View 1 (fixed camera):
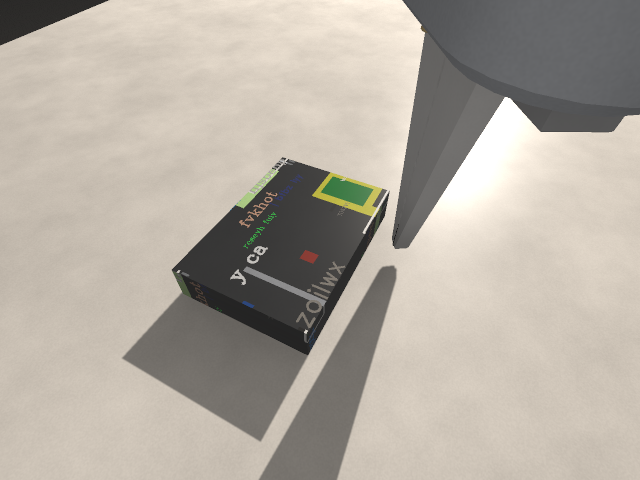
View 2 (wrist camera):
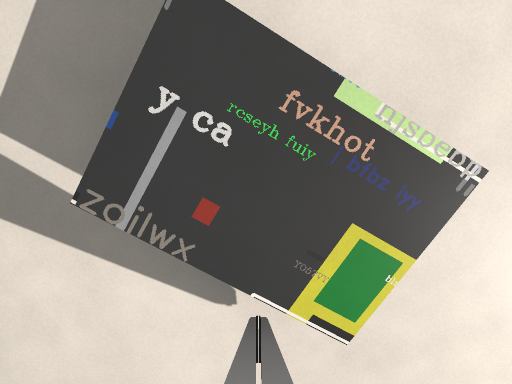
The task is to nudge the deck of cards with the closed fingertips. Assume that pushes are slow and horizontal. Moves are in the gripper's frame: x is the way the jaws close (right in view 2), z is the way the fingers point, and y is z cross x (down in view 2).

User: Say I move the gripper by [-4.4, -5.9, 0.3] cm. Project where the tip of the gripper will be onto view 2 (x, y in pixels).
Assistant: [115, 165]

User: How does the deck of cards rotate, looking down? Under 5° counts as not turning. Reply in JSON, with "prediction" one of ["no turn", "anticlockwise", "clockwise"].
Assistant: {"prediction": "clockwise"}

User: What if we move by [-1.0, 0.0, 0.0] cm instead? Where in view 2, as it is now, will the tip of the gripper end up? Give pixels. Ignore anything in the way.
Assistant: [230, 323]

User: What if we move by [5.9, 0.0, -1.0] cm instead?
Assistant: [436, 344]

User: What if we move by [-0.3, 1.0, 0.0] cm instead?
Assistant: [251, 345]
